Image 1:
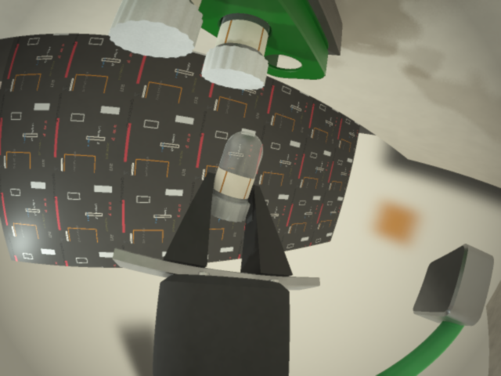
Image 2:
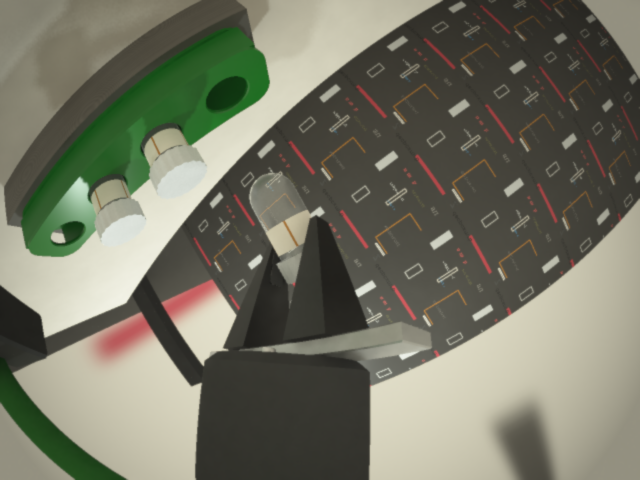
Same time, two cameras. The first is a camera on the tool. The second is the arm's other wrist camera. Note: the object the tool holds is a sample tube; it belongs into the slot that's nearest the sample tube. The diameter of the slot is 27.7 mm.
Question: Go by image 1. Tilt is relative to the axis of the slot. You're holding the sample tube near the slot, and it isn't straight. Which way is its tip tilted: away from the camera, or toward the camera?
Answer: away
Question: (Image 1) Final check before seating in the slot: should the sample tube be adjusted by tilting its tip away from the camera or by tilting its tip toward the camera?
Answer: It should be adjusted by tilting its tip 2° toward the camera.
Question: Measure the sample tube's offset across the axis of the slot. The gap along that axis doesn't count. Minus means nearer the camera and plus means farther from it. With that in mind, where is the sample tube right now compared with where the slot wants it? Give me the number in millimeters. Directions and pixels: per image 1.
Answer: -4 mm
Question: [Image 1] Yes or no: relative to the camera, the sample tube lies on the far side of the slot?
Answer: No
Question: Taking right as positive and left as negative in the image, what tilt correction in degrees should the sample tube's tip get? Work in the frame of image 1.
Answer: -8°
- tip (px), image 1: (250, 132)
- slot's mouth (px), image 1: (282, 64)
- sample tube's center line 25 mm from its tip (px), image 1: (238, 168)
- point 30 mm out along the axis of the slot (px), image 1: (274, 102)
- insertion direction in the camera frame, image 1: [0.19, -0.96, -0.21]
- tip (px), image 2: (262, 177)
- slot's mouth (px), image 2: (227, 95)
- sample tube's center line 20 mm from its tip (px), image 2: (279, 209)
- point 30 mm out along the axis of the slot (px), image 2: (252, 128)
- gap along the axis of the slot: 54 mm
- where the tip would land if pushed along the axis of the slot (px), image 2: (217, 111)
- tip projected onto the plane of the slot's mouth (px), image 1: (264, 58)
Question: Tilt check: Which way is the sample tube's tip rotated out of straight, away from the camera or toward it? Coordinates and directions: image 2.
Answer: The tip is rotated 5° toward the camera.
